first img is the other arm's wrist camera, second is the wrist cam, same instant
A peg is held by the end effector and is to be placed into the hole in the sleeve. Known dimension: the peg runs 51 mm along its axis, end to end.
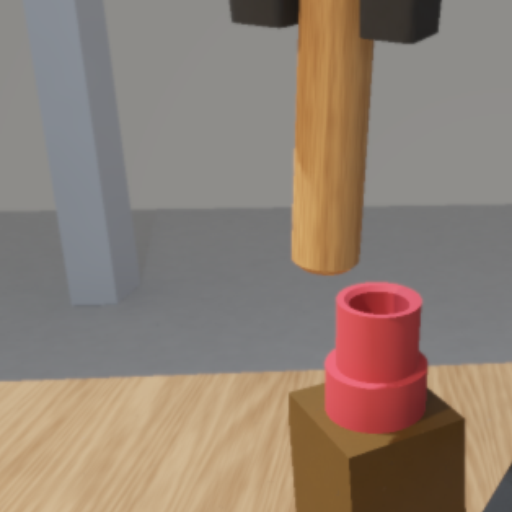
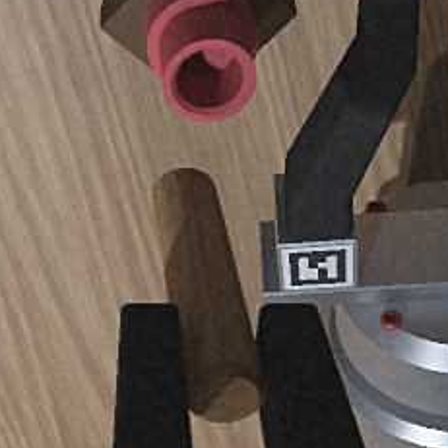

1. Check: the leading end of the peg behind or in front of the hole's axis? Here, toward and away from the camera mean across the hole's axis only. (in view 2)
behind

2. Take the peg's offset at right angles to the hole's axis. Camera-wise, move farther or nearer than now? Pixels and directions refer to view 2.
Nearer

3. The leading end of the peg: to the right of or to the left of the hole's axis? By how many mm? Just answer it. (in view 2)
left, 7.5 mm

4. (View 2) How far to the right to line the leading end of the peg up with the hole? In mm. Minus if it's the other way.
+7.5

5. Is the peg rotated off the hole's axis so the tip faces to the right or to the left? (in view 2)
left

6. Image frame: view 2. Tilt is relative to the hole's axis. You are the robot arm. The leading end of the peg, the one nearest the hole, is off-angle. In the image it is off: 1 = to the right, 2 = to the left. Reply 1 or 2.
2

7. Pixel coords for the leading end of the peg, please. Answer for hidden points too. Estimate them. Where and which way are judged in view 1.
(325, 265)

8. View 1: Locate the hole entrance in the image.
(379, 299)

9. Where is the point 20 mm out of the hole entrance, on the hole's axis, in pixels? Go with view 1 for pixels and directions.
(383, 198)

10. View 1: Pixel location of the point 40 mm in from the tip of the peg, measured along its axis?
(337, 16)

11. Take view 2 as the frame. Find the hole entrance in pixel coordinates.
(209, 81)

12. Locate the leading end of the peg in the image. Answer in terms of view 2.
(182, 191)

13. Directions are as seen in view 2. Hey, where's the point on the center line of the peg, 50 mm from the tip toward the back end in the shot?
(226, 396)

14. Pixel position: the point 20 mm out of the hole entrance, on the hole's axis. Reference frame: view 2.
(222, 142)

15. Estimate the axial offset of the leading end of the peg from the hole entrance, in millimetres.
11.7 mm

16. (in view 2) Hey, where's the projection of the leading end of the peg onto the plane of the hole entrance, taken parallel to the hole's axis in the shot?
(177, 154)

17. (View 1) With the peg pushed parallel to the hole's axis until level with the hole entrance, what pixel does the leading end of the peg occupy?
(325, 327)

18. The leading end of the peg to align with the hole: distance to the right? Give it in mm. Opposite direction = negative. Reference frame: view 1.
+9.6

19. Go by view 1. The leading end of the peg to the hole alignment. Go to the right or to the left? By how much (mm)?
right, 9.6 mm
